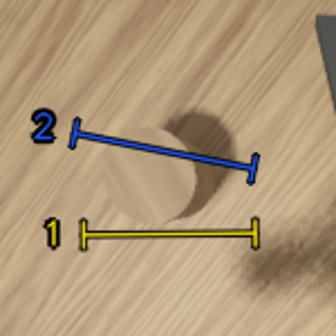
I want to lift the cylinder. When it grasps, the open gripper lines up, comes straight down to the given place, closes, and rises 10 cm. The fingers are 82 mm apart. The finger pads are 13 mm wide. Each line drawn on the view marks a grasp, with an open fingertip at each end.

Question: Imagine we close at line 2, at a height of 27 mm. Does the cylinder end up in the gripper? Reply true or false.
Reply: true
